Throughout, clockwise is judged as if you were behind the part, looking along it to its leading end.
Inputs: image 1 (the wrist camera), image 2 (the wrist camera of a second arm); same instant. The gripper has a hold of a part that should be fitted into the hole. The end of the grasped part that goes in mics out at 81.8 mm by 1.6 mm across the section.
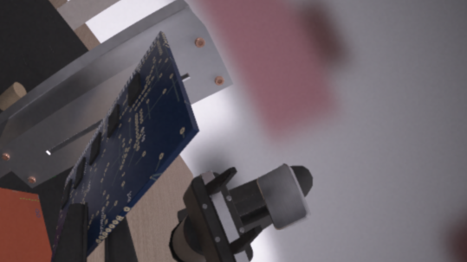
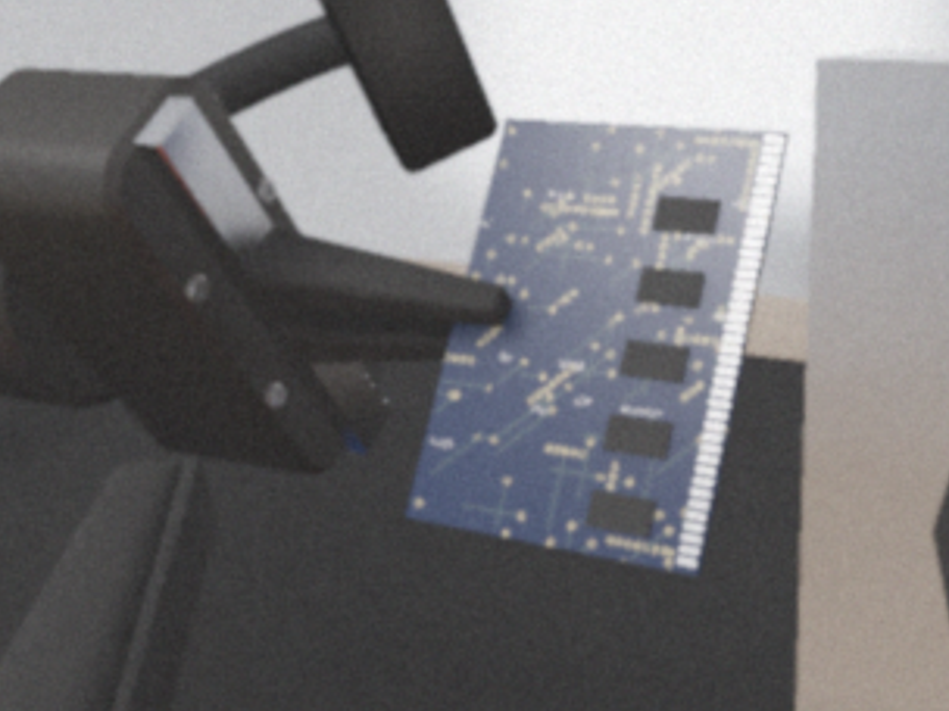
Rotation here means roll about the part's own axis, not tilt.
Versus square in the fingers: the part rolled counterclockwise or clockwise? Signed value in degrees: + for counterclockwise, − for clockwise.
-25
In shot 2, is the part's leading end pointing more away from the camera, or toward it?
Toward
